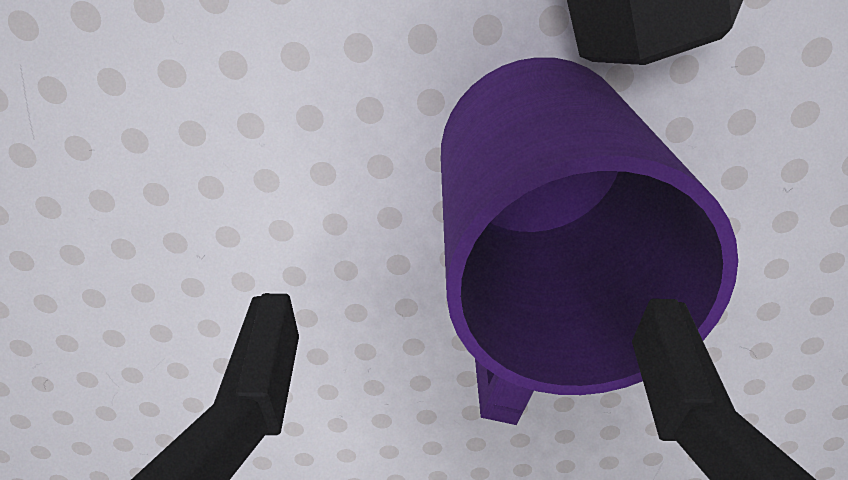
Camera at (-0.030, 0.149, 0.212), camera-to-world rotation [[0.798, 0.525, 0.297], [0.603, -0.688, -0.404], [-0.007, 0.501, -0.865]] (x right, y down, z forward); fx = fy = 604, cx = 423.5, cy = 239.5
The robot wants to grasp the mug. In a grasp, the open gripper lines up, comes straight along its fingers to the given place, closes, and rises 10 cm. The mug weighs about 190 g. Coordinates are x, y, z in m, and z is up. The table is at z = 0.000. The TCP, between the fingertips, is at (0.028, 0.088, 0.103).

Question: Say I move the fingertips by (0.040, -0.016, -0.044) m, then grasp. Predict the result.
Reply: It's held firmly, and lifts cleanly.
